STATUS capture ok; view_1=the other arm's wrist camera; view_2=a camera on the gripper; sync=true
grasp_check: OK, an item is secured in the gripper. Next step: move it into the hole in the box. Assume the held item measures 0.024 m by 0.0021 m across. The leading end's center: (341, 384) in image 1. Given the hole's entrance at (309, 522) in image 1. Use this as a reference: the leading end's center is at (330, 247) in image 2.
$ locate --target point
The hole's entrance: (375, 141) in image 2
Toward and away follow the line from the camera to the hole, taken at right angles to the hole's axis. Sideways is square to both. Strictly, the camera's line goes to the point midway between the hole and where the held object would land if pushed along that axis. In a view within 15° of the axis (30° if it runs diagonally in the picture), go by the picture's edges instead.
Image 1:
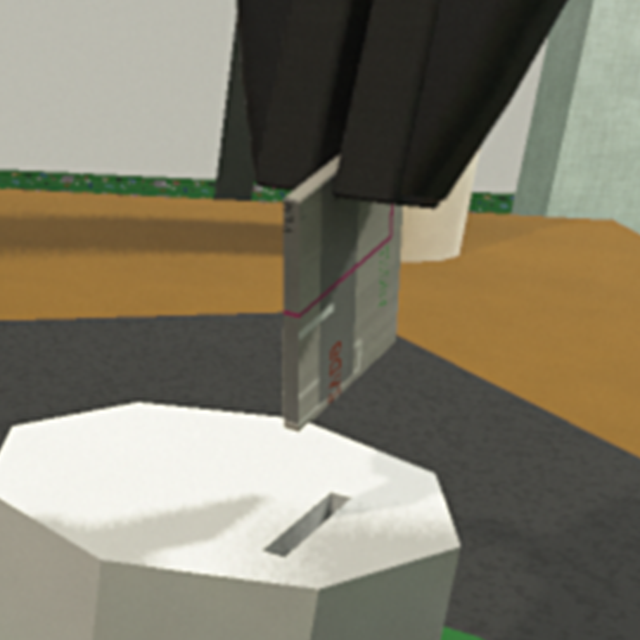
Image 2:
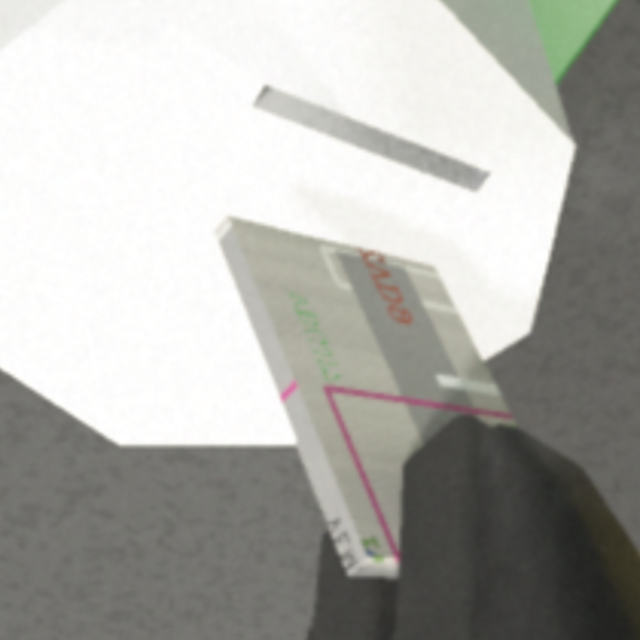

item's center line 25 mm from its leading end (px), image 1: (346, 210)
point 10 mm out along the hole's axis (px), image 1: (321, 452)
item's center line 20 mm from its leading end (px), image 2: (417, 438)
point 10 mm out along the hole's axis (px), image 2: (384, 207)
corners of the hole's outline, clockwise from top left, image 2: (263, 82), (493, 172), (477, 194), (249, 107)
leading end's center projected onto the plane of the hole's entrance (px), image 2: (318, 124)
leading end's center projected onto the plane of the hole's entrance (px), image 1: (320, 508)

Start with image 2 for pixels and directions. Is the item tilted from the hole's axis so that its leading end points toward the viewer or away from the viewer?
toward

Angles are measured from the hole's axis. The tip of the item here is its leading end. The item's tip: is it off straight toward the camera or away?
Toward, by 12°.

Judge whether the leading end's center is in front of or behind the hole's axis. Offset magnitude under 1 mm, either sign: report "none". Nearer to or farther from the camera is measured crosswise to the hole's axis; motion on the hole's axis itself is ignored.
in front

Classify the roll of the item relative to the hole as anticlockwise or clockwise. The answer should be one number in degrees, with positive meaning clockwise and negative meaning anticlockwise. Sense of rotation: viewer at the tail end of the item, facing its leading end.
+9

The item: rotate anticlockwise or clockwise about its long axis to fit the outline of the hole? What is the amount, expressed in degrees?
anticlockwise, 9°

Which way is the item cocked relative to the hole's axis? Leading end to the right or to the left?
left

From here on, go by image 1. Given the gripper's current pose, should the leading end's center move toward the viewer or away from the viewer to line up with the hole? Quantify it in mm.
toward, 5.7 mm
